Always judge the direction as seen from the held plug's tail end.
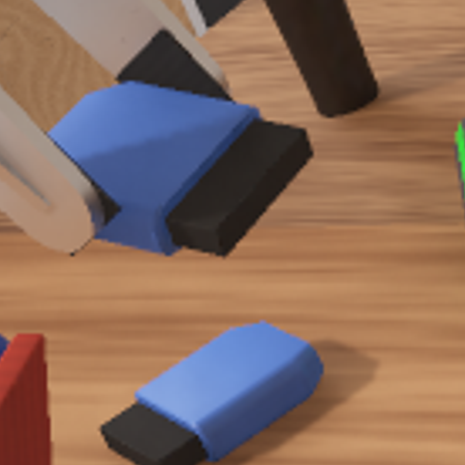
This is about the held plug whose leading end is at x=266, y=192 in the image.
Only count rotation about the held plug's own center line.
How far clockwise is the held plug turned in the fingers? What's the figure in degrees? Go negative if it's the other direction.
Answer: 5
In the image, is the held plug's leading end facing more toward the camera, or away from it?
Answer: toward
